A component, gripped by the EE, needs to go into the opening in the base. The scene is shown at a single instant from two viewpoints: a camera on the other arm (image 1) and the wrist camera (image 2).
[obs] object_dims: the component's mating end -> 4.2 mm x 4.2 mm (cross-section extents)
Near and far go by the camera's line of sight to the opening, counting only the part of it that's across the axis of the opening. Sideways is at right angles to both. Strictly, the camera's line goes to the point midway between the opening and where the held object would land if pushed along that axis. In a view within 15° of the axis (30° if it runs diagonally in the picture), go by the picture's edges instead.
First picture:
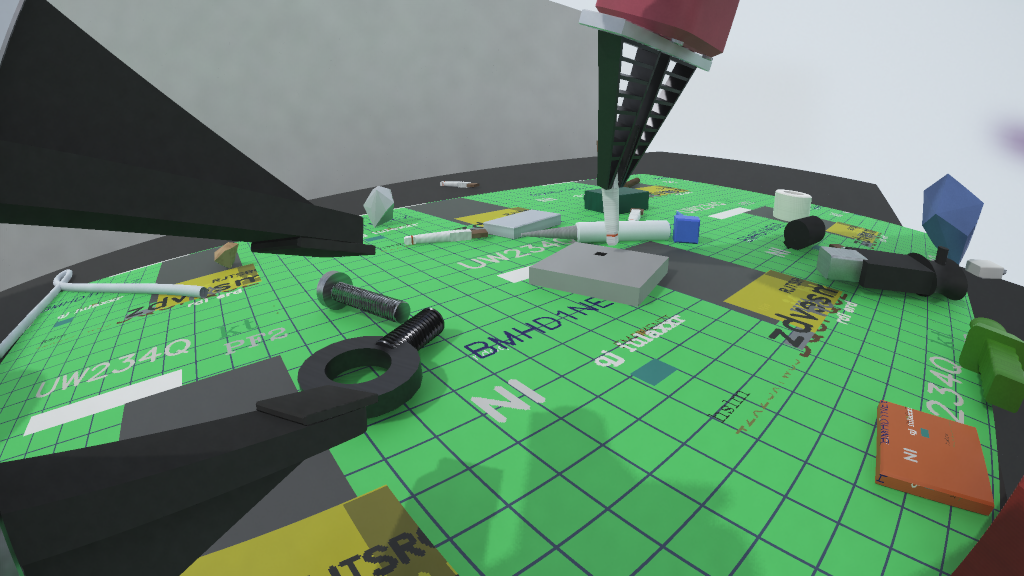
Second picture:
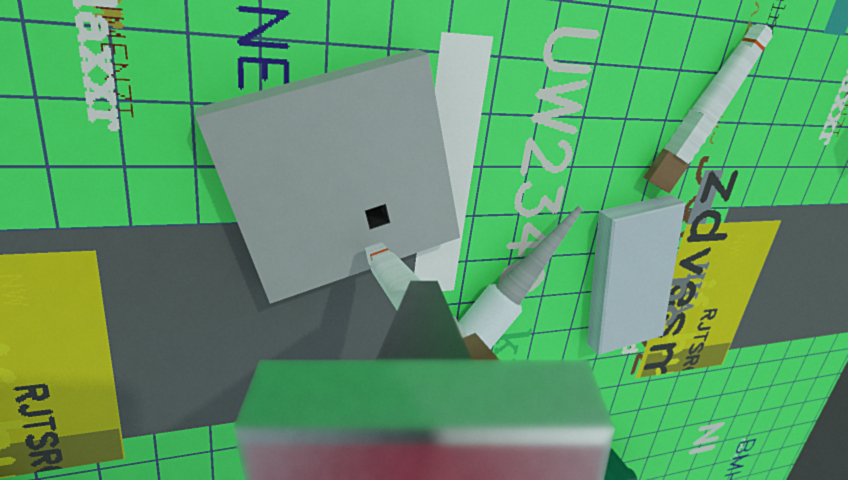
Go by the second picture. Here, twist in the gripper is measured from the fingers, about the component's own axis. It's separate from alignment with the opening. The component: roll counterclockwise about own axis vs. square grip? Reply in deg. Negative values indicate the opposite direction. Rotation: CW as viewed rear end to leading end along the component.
8

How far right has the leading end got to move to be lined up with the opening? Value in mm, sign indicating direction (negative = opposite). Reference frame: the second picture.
5

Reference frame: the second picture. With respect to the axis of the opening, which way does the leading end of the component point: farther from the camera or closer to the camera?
Closer

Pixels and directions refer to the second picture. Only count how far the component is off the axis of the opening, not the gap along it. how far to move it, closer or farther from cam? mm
closer, 5 mm

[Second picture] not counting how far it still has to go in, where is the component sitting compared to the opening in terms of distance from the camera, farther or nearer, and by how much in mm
farther, 5 mm

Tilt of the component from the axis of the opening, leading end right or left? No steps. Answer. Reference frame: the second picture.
Left

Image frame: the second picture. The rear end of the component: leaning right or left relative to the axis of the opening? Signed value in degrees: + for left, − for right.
-5

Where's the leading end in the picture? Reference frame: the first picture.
(612,244)

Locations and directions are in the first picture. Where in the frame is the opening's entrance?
(600,253)

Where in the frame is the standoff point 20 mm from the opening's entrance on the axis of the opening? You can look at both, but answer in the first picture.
(602,211)

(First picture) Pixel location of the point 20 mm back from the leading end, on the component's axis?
(610,202)

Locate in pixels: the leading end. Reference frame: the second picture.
(373,250)

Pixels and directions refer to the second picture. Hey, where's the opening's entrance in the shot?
(377,216)

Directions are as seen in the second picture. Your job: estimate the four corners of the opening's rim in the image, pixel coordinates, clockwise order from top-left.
(365,211), (385,204), (389,222), (370,228)

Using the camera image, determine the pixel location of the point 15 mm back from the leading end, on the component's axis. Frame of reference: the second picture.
(398,281)

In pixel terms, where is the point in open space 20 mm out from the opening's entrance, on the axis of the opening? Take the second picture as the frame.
(403,255)

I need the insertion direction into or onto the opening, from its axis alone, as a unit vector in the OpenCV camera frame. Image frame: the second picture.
[-0.33, -0.43, 0.84]

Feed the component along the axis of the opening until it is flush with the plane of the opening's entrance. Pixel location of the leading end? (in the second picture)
(369,244)

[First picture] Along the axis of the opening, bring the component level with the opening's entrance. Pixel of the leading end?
(612,251)
